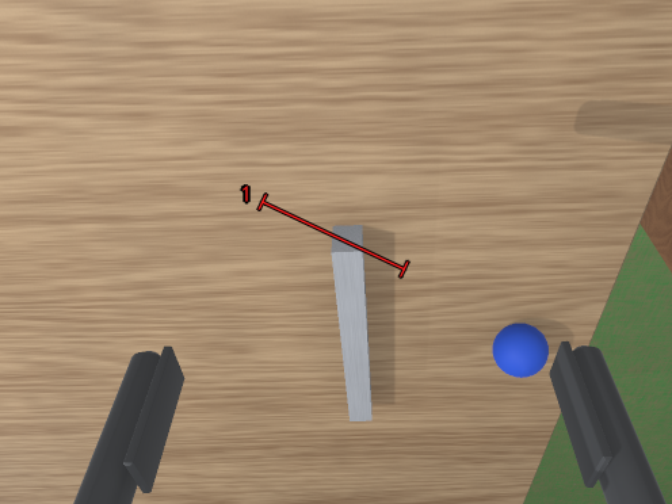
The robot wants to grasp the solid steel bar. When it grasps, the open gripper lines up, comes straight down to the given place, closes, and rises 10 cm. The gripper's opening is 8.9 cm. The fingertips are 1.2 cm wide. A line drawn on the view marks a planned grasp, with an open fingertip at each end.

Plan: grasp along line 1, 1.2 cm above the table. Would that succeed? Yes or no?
No
